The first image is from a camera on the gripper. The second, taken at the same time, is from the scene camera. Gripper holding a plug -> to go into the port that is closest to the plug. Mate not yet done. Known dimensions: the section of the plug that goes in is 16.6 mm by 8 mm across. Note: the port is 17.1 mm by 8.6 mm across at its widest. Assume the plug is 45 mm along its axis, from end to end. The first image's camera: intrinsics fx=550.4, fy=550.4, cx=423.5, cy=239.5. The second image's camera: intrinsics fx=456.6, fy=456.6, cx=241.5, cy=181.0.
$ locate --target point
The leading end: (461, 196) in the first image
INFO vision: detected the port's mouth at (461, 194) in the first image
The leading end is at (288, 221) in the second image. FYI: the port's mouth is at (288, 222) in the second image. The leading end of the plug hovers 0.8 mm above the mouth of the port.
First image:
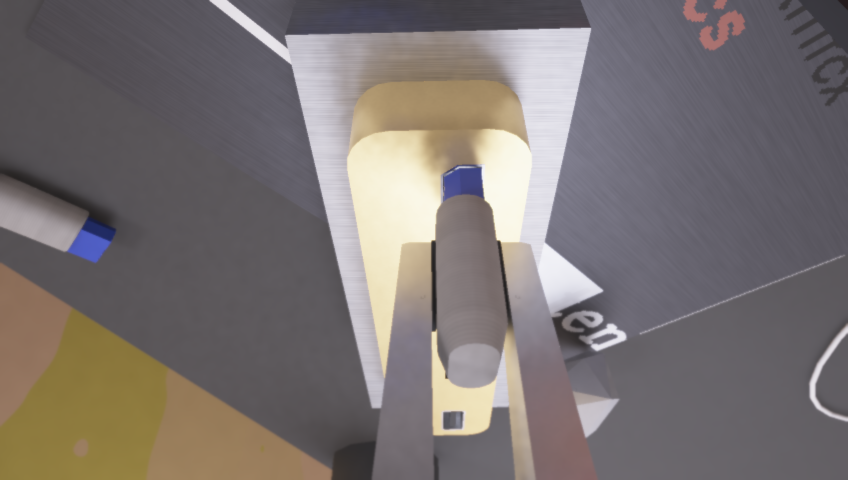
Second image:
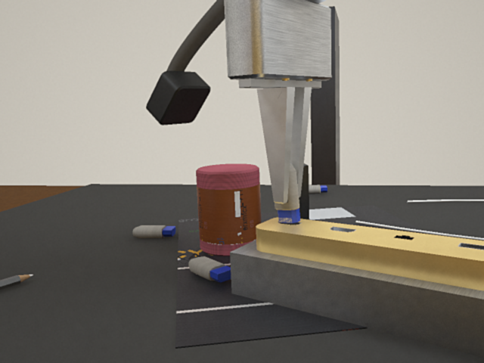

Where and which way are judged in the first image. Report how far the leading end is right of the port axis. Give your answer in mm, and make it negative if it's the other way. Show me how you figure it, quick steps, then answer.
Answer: Leading end at (461, 196), port at (461, 194)
Gap along the axis ≈ 0.8 mm
Pushed straight in, it lands at (460, 193)
Its miss has a component of 0.7 px left
Scale that way ≈ 4.38 px/mm
Offset = 0.7 / 4.38 = 0.2 mm
So: -0.2
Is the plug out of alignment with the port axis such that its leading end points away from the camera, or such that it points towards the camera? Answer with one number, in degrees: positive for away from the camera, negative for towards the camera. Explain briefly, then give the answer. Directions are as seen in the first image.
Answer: If it were straight, the plug would be seen about 45° from end-on
It's seen about 41° from end-on
Its tail end leans 45 - 41 = 4° towards the camera, so its leading end points away from the camera
So: 4
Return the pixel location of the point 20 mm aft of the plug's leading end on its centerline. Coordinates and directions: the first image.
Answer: (465, 260)
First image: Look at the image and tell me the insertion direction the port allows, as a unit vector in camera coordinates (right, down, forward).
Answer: [0.00, -0.76, 0.65]
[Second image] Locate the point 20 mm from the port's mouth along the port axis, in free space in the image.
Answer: (288, 197)
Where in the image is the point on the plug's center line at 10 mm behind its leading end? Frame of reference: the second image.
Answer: (287, 209)
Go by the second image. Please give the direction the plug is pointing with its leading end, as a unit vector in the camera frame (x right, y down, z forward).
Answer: [0.11, 0.99, 0.12]
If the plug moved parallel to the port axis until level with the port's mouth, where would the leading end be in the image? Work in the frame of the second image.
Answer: (288, 222)
